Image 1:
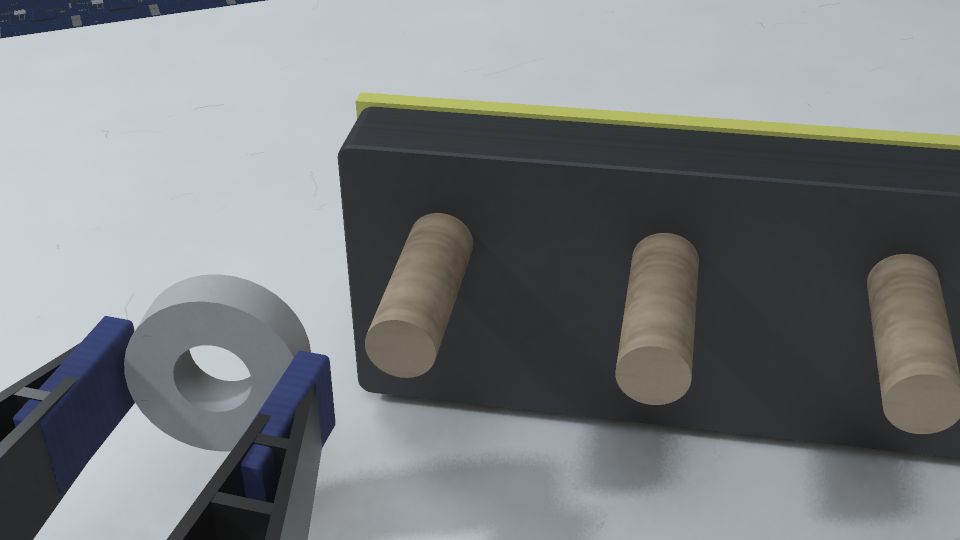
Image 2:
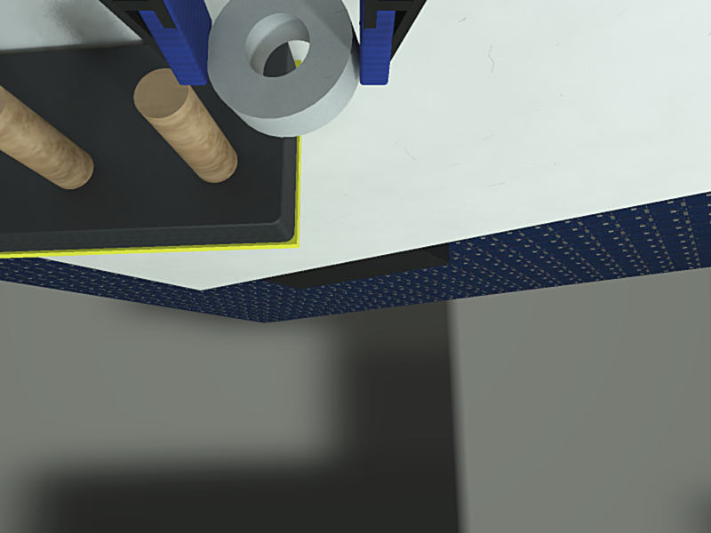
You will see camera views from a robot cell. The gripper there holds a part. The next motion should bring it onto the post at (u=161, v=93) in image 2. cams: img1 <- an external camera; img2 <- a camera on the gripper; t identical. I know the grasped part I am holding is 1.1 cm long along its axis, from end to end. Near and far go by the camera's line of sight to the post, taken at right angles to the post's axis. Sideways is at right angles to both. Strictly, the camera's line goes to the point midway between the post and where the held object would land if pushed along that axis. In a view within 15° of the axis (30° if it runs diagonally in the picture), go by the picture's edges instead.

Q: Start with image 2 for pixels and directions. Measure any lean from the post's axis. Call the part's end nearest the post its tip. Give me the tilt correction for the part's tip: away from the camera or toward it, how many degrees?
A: Toward the camera, 3°
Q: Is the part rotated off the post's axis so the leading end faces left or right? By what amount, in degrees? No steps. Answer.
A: 9° right
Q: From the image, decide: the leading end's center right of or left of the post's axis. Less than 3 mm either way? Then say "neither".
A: right
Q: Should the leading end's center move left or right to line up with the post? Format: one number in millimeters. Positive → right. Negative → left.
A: -33
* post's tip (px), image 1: (400, 349)
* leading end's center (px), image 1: (226, 349)
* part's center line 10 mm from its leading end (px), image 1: (214, 375)
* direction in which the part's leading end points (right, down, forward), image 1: [0.07, -0.47, 0.88]
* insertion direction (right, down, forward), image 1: [0.18, -0.56, 0.81]
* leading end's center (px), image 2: (292, 69)
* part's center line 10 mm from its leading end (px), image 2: (278, 48)
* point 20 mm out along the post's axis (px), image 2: (121, 42)
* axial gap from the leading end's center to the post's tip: 4 mm
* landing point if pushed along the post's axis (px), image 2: (295, 79)
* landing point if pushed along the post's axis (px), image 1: (233, 337)
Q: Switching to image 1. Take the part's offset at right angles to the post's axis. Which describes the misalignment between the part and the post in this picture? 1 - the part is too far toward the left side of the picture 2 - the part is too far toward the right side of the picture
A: 1
